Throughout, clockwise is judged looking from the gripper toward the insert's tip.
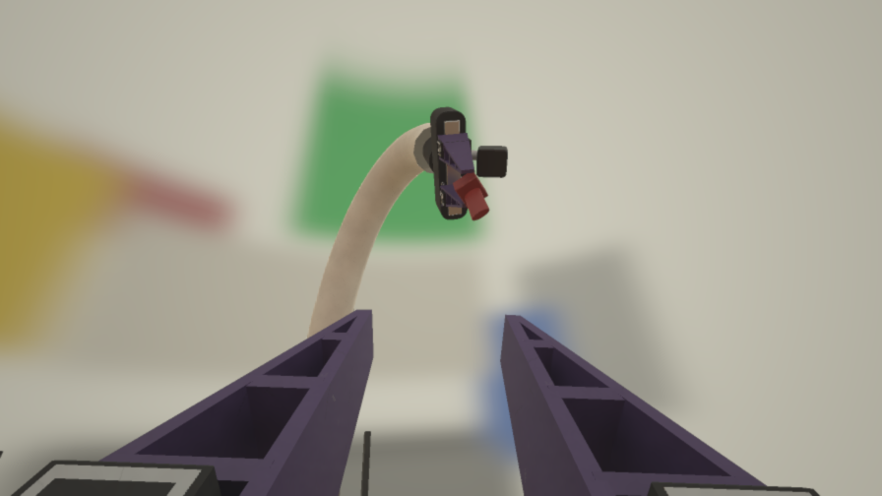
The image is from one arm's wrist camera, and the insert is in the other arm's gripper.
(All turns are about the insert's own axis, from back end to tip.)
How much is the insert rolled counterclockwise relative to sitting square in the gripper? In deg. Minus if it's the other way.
-31

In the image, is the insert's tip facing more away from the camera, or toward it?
toward
